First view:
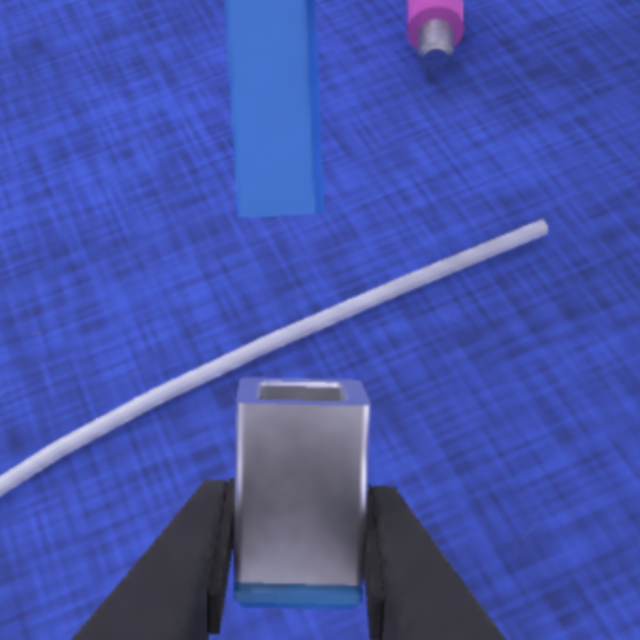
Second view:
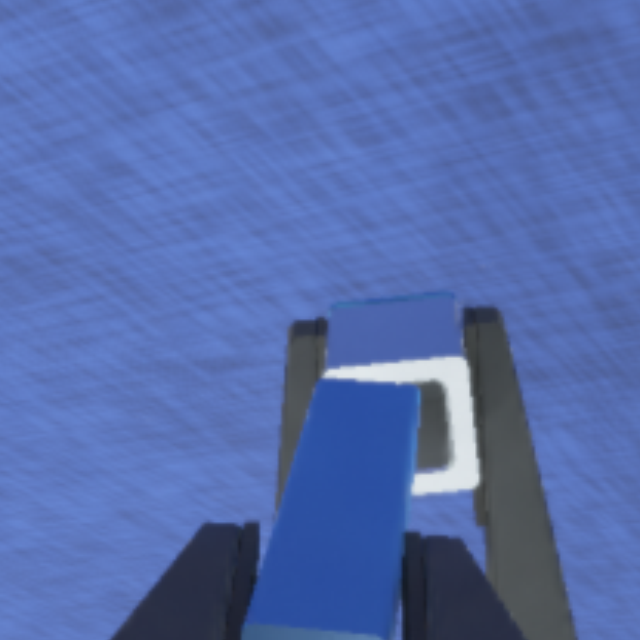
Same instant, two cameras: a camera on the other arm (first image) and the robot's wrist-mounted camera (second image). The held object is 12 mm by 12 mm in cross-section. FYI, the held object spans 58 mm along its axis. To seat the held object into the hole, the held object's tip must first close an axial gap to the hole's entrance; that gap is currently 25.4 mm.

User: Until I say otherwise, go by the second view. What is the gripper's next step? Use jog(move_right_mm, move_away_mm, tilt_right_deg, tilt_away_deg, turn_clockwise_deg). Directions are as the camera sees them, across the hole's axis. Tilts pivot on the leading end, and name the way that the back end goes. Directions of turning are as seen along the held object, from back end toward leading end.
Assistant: jog(4.4, 10.5, 4, 0, -9)
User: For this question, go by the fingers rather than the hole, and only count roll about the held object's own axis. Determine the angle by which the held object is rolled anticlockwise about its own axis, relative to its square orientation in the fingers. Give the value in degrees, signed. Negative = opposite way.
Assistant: 0
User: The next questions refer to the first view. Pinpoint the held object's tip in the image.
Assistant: x=281, y=214
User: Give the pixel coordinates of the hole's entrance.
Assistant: x=301, y=390
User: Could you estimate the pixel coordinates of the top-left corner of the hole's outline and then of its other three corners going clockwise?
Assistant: x=261, y=381, x=340, y=383, x=346, y=400, x=259, y=398
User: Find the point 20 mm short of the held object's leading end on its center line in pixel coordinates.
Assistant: x=275, y=79
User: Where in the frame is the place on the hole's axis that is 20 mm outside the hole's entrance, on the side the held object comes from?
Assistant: x=305, y=254
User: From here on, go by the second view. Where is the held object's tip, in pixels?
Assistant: x=365, y=428
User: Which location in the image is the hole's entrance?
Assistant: x=401, y=429
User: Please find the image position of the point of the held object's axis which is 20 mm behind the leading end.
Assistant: x=350, y=501
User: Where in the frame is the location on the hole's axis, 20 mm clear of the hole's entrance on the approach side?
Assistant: x=404, y=491
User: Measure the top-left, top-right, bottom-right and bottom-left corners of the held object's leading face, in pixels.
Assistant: x=316, y=376, x=421, y=384, x=414, y=480, x=311, y=471
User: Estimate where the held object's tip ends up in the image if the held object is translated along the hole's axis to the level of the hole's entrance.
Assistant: x=366, y=355
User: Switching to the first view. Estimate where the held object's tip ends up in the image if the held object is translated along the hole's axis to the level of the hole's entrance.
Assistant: x=278, y=376
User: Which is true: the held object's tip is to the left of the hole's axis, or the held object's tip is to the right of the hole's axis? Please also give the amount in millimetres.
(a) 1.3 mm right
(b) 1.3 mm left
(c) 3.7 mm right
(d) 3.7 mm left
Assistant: d
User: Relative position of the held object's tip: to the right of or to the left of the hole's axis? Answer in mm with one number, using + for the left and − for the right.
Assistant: 3.7
